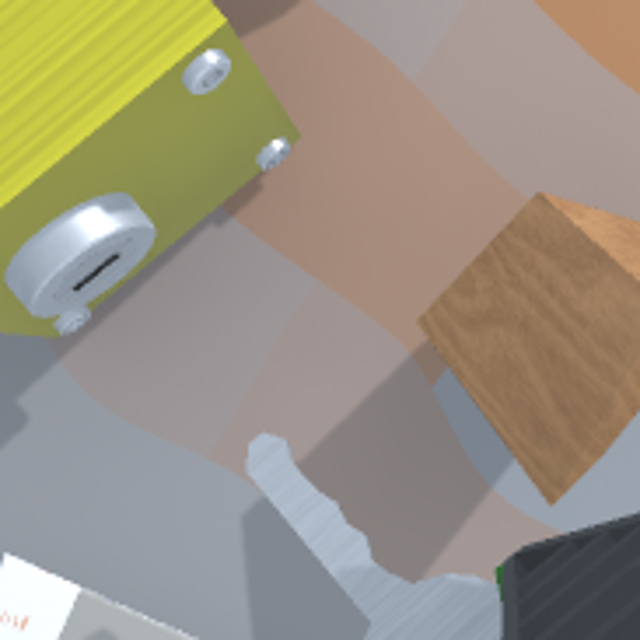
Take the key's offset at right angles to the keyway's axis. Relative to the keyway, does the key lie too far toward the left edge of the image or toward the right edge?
It lies too far toward the right edge.
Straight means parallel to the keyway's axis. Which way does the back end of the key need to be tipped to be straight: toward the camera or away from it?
The back end needs to be tipped away from the camera.
